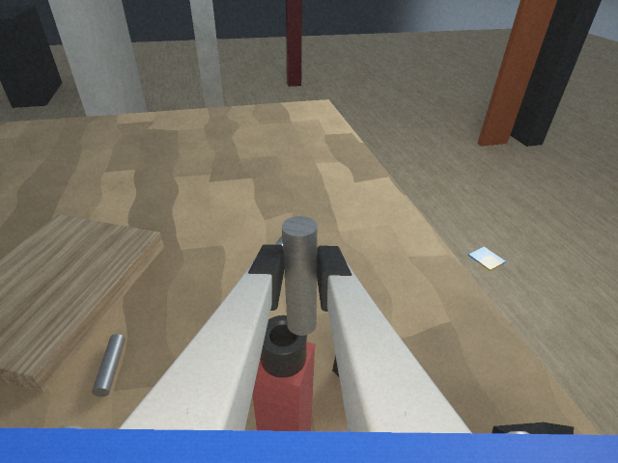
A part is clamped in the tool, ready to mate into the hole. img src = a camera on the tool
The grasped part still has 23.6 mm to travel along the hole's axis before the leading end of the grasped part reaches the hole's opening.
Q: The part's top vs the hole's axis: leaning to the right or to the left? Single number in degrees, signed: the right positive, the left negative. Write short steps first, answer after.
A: Tip at (302, 323)
30 mm back along its center line: (300, 268)
If it were straight, that would be at (302, 270)
The difference has a component of 2.1 px to the left
At about 2.73 px/mm, that's 2.1 / 2.73 = 0.8 mm
Its top leans asin(0.8 / 30) = 2° that way, so its tip points to the right
Answer: -2
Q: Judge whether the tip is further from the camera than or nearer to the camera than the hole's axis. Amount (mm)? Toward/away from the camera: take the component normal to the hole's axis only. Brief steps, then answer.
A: Tip at (302, 323), hole at (282, 333)
Gap along the axis ≈ 23.6 mm
Pushed straight in, it lands at (301, 358)
Its miss has a component of 25.0 px nearer to the camera
Scale that way ≈ 1.82 px/mm
Offset = 25.0 / 1.82 = 13.7 mm
Answer: 13.7 mm nearer
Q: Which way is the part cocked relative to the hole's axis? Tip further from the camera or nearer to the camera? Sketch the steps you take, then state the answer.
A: If it were straight, the part would be seen about 39° from end-on
It's seen about 42° from end-on
Its top leans 42 - 39 = 3° further from the camera, so its tip points nearer to the camera
Answer: nearer
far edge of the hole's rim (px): (282, 322)
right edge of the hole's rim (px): (296, 333)
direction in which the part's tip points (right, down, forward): [0.01, 0.81, 0.58]
